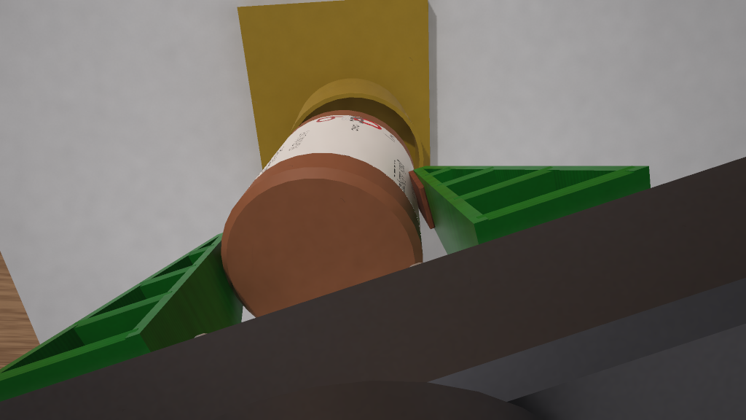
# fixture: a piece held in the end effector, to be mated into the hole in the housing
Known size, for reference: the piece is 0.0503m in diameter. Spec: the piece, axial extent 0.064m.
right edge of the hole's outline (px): (419, 162)
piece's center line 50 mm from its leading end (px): (328, 240)
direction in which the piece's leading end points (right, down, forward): [0.05, -0.41, 0.91]

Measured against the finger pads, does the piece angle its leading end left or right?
right
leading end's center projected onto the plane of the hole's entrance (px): (346, 166)
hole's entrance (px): (354, 163)
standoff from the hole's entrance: 14 mm
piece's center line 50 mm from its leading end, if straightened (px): (346, 235)
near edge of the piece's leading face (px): (344, 114)
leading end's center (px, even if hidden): (346, 177)

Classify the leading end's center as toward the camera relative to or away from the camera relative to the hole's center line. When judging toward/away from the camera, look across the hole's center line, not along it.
away

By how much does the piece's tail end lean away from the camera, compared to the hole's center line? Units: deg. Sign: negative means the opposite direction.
2

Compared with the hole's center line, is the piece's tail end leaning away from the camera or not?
yes

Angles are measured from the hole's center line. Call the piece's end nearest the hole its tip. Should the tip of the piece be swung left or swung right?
It should be swung left.
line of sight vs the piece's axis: 21 deg
